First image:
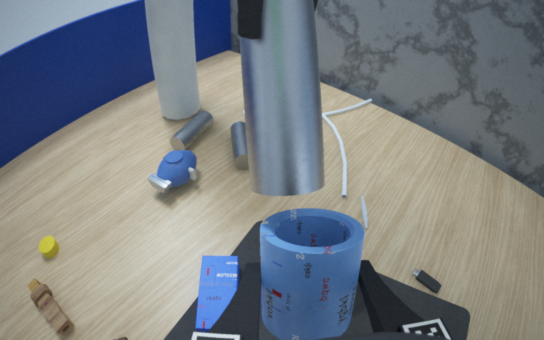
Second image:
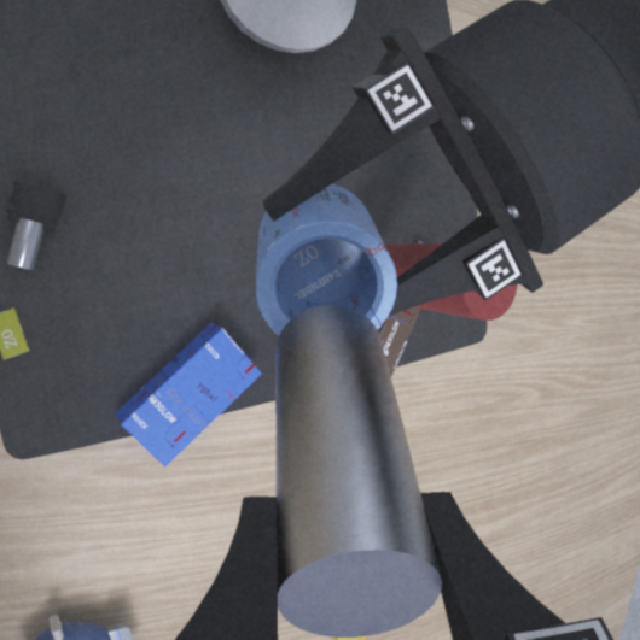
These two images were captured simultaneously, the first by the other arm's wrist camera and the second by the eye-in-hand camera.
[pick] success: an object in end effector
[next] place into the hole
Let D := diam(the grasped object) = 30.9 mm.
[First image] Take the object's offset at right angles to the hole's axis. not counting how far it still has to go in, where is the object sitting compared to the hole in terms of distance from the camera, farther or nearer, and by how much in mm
farther, 6.1 mm

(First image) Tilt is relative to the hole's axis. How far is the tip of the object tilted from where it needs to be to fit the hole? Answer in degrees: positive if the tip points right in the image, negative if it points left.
+4°

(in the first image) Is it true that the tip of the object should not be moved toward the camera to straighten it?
Yes
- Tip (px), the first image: (287, 185)
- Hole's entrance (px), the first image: (312, 226)
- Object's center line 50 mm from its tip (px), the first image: (279, 63)
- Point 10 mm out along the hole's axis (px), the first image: (313, 204)
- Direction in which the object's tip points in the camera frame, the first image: [0.07, 0.98, 0.21]
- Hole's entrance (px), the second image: (327, 289)
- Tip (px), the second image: (328, 351)
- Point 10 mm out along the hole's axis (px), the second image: (329, 303)
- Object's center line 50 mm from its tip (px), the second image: (344, 475)
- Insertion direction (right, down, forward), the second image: [-0.01, -0.40, 0.92]
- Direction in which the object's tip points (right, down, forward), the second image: [-0.01, -0.47, 0.88]
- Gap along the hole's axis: 15.7 mm
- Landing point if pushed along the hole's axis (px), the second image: (324, 326)
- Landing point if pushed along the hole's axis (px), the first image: (286, 220)
